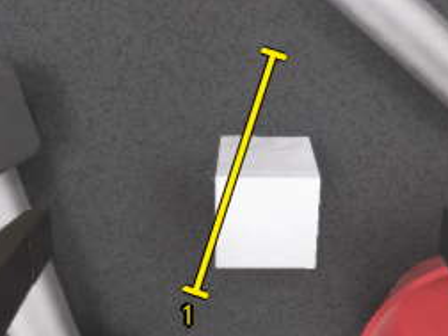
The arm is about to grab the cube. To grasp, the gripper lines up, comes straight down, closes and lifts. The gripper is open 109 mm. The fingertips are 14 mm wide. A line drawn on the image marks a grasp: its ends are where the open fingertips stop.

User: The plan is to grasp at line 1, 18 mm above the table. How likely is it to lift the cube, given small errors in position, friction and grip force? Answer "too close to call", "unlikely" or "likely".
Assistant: likely
